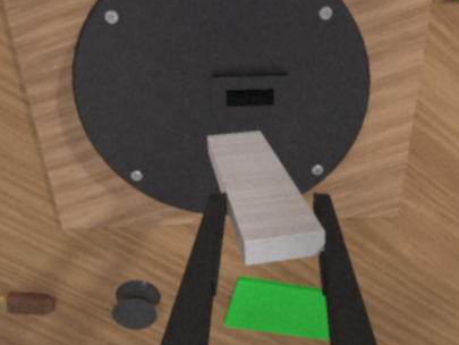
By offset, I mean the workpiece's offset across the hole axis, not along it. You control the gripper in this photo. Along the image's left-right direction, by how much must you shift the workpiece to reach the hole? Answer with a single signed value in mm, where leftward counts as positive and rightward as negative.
-6 mm
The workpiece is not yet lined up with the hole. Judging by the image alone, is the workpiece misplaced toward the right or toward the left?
Toward the left
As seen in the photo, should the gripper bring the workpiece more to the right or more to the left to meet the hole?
It should bring it more to the right.
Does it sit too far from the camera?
No.
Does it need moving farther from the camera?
Yes.
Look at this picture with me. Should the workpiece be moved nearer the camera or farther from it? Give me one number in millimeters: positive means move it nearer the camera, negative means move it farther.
-3 mm
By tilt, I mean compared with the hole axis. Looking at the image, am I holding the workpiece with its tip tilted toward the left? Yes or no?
Yes
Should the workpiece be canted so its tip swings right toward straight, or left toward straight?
Right
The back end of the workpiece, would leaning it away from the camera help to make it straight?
Yes
